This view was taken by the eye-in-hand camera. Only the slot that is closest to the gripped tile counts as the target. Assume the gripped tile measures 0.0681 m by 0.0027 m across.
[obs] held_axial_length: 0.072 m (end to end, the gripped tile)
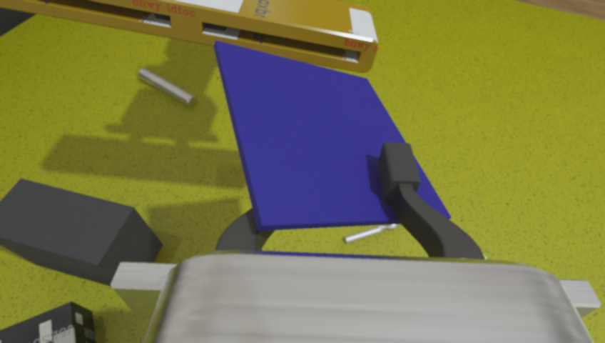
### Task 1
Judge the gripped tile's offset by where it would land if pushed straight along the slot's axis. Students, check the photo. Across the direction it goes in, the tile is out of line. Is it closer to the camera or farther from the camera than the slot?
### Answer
Closer

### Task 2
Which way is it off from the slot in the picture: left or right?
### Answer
Right

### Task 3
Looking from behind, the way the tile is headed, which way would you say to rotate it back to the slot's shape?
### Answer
Counterclockwise.

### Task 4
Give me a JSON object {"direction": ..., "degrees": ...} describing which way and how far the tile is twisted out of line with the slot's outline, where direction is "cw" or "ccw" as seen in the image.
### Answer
{"direction": "cw", "degrees": 16}

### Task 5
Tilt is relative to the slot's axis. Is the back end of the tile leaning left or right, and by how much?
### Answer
Right, 20°

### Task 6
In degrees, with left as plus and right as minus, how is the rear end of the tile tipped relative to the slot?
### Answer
-20°

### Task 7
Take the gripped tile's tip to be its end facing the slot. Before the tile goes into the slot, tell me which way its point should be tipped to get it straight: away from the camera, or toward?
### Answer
Away

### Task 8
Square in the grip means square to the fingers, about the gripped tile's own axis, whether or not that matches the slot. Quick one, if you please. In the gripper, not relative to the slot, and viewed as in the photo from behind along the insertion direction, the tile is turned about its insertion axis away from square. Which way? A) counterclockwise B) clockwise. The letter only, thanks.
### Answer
B

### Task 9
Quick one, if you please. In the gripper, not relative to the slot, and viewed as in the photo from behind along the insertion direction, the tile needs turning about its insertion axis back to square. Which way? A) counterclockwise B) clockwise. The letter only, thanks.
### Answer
A
